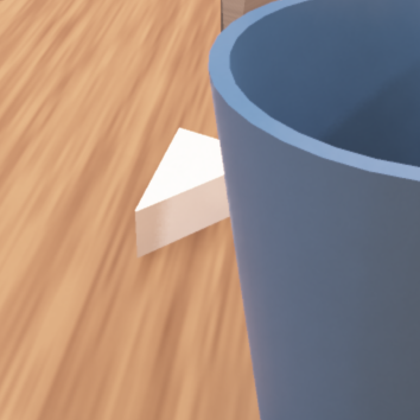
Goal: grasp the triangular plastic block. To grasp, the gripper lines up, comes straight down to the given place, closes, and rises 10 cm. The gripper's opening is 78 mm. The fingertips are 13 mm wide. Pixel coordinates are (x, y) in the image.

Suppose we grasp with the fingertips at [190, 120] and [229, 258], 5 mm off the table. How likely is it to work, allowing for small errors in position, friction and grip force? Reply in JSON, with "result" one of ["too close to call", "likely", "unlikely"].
{"result": "too close to call"}
